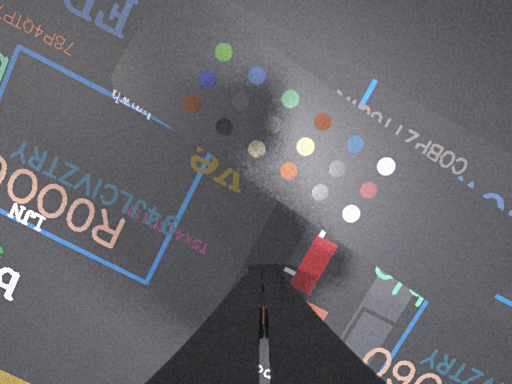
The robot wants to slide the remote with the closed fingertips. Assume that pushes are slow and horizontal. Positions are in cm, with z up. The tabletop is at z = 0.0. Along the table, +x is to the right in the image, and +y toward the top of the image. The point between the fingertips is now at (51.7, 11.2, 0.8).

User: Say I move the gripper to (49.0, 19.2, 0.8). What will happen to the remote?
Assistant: It slides, and turns clockwise by about 15° (seen from above).

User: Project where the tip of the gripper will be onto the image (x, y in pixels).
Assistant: (202, 101)
